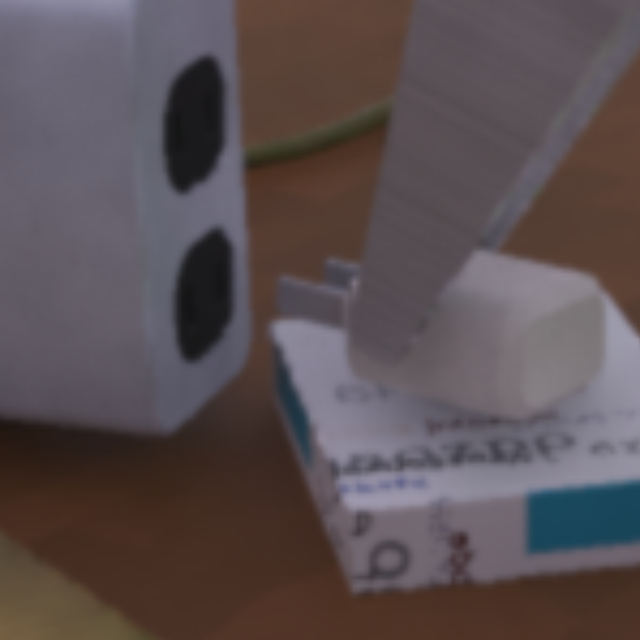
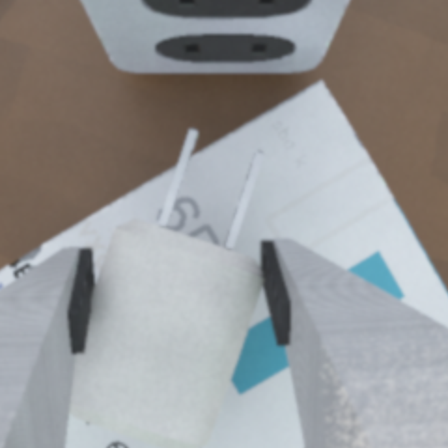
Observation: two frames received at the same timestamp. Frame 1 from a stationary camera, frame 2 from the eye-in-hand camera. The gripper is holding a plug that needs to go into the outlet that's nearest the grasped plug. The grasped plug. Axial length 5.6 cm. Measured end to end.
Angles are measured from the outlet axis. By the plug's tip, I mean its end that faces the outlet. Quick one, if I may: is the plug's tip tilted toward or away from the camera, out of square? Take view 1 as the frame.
Away
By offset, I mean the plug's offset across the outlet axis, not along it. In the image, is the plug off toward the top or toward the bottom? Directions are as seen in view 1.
Top
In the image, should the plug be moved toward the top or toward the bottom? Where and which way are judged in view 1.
Bottom
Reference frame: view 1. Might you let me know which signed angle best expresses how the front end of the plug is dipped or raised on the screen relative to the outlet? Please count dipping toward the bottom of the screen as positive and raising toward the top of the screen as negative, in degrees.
-7°
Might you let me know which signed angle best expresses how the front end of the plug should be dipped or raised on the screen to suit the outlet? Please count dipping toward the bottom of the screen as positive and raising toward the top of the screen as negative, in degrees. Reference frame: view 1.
+7°
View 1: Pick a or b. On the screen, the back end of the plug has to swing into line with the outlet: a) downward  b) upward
b
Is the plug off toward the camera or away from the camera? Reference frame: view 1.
toward the camera
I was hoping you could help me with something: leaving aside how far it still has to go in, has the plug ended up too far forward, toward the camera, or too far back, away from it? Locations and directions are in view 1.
forward
